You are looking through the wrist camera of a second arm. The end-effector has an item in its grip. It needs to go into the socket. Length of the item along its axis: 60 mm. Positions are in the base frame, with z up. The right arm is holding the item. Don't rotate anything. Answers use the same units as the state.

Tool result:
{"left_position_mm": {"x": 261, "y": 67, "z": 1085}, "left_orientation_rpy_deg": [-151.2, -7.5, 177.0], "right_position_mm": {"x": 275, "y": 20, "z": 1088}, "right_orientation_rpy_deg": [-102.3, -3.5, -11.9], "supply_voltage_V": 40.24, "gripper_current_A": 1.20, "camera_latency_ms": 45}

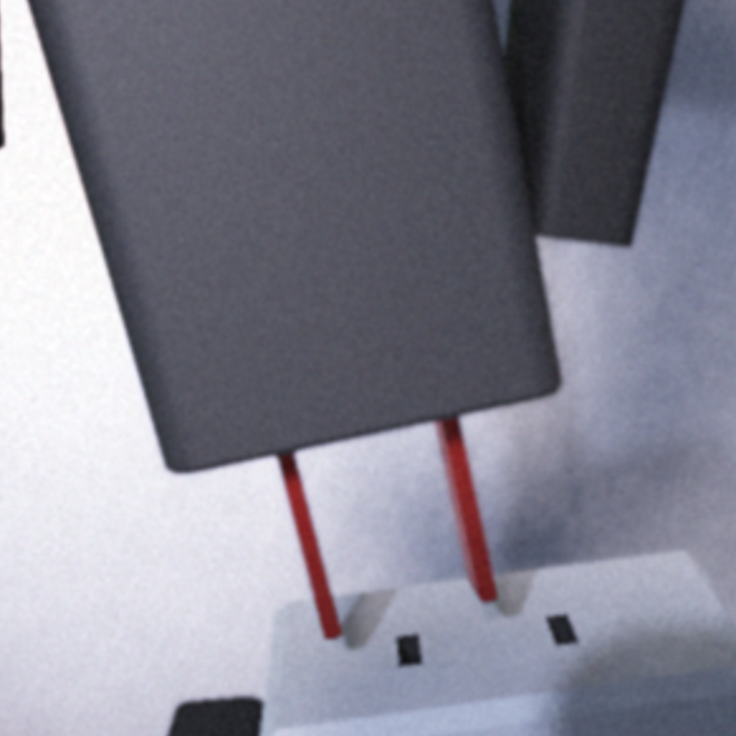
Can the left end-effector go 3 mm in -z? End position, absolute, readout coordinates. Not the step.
{"x": 261, "y": 67, "z": 1082}
